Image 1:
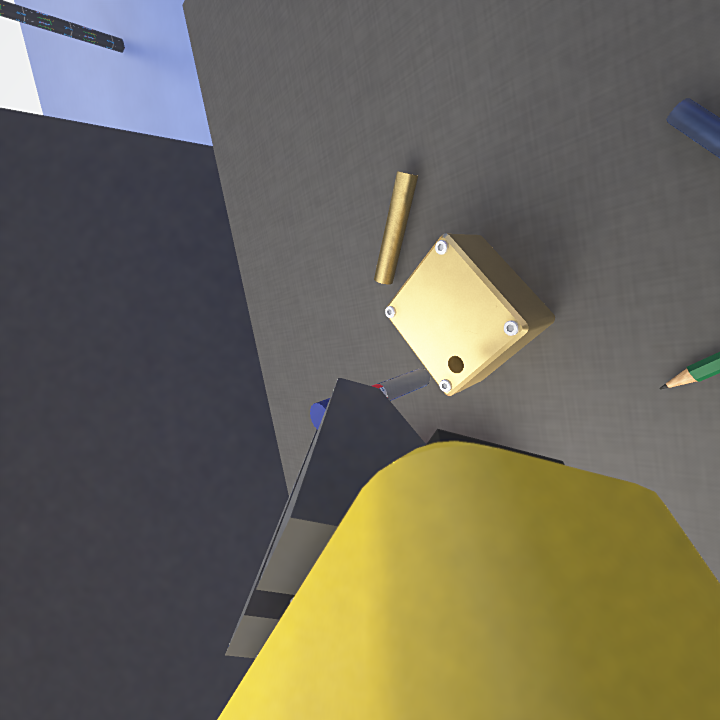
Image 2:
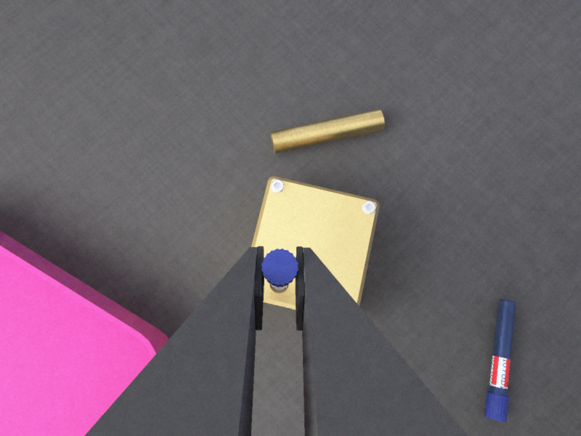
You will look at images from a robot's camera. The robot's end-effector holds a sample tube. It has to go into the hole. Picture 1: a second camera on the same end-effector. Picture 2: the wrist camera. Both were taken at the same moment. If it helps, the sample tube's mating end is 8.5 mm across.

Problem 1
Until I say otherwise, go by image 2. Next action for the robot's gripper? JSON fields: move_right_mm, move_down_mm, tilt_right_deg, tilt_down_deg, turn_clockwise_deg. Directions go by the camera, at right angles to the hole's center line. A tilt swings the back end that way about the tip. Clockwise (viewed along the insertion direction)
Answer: {"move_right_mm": -0.3, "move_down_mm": 0.1, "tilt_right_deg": 0, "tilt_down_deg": 0, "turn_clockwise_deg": 0}
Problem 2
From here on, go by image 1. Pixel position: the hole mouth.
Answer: (455, 364)
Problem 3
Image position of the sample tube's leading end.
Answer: (423, 376)
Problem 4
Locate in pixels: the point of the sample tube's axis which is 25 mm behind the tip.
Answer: (387, 390)
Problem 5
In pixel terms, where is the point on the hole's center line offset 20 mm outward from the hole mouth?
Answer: (433, 373)
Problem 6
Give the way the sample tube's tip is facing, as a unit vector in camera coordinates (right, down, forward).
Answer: [0.70, -0.20, 0.69]
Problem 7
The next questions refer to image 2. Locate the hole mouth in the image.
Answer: (279, 283)
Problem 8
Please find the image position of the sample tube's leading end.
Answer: (279, 279)
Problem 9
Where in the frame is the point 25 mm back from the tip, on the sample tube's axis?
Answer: (279, 275)
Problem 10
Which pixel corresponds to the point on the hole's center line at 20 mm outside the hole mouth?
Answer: (279, 280)
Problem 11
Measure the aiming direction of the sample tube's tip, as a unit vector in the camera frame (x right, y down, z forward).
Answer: [-0.02, 0.19, 0.98]
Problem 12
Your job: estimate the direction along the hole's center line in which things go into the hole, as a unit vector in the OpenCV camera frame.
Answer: [-0.02, 0.19, 0.98]
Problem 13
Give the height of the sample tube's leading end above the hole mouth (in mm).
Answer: 28 mm
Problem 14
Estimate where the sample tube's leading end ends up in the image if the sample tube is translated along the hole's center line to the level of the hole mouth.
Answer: (279, 283)
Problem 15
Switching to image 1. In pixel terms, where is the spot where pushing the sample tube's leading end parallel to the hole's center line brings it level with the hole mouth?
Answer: (455, 364)
